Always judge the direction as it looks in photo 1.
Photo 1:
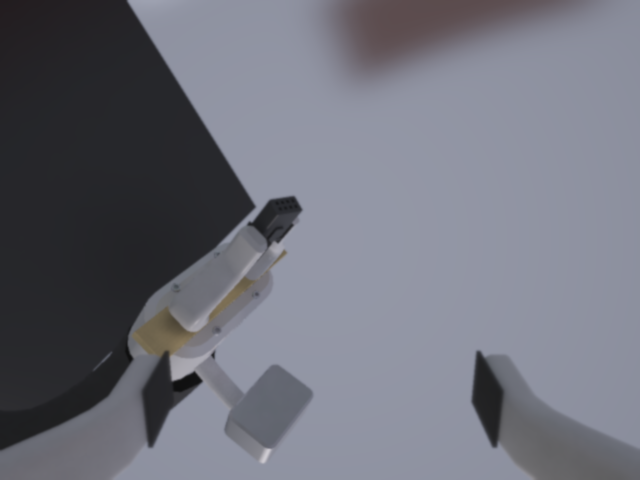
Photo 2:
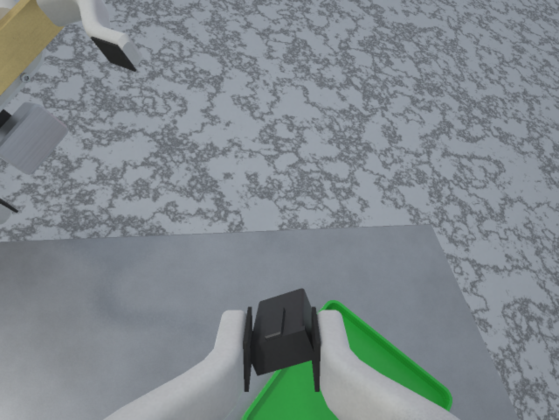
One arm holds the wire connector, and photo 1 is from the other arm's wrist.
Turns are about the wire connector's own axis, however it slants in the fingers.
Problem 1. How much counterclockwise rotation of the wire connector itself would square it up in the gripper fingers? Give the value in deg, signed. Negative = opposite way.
20.8
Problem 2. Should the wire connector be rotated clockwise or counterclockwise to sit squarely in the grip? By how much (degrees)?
counterclockwise, 20.8°
